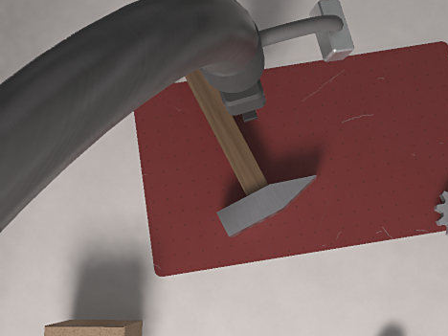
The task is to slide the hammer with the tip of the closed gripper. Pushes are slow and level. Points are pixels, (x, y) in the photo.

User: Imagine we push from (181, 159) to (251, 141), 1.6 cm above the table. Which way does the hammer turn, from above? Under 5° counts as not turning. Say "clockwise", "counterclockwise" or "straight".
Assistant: clockwise
